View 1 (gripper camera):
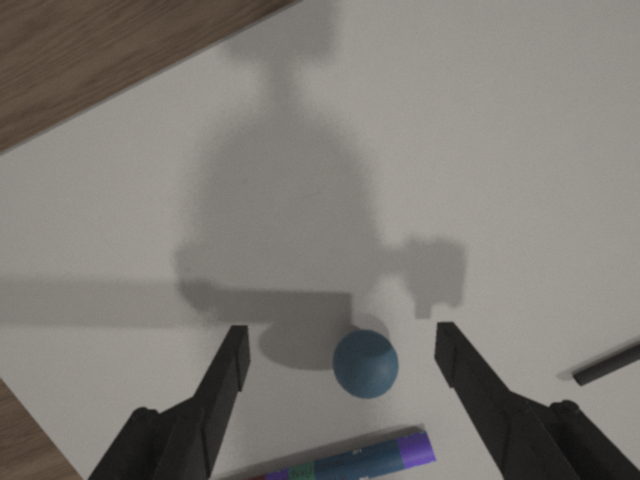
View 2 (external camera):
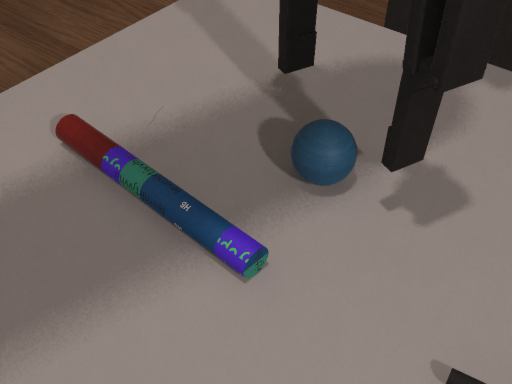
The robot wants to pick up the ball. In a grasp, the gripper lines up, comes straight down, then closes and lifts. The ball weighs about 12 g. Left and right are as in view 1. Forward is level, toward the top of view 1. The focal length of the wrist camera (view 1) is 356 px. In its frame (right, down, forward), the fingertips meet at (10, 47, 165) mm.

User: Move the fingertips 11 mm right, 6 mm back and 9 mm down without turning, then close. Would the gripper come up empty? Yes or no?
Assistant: No
